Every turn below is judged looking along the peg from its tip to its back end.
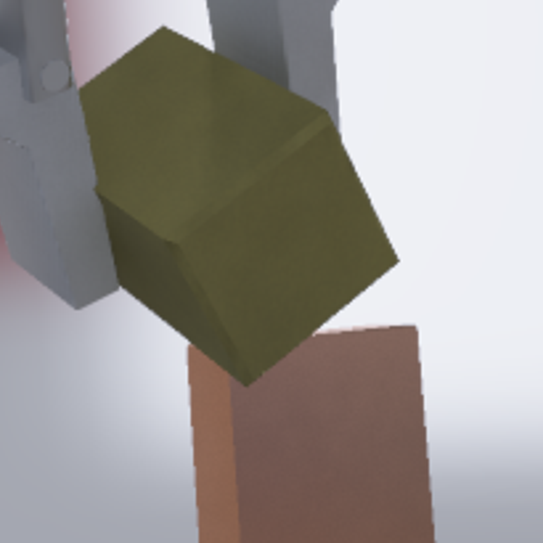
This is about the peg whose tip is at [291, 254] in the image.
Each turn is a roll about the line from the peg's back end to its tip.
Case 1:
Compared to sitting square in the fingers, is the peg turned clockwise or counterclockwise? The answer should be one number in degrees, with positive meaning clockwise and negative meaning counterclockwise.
-16
